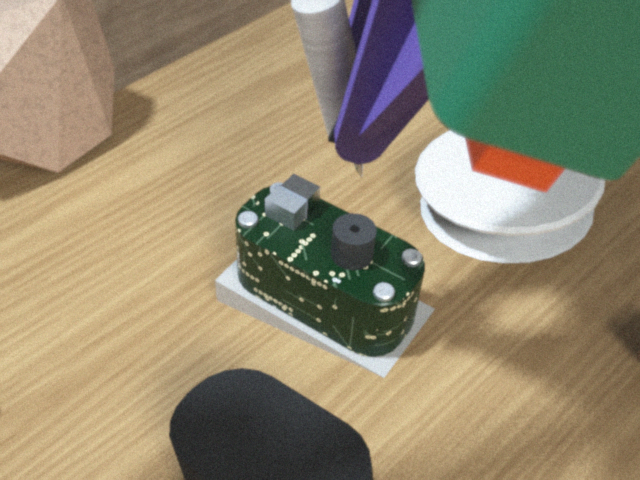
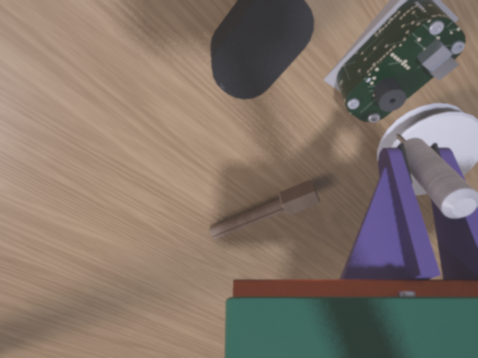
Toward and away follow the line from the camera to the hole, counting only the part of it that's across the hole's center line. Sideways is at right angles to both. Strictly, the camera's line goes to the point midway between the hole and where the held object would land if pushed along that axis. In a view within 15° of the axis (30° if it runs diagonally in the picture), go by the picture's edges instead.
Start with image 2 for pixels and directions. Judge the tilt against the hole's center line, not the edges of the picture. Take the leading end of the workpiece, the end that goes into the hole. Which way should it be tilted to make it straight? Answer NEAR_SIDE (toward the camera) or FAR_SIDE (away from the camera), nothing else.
NEAR_SIDE
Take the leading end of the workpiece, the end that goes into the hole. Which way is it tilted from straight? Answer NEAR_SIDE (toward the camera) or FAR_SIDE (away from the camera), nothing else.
FAR_SIDE
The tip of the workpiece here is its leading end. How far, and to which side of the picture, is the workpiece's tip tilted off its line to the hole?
8.8° to the left
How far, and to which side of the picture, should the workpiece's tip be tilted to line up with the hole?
8.8° to the right
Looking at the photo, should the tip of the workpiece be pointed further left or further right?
It should be pointed further right.
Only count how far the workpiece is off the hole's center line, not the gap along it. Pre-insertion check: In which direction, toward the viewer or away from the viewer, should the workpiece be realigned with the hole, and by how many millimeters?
Away from the viewer, 3.6 mm
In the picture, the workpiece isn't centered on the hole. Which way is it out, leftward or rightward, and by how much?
Leftward, 4.3 mm
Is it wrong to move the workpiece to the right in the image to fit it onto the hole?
No
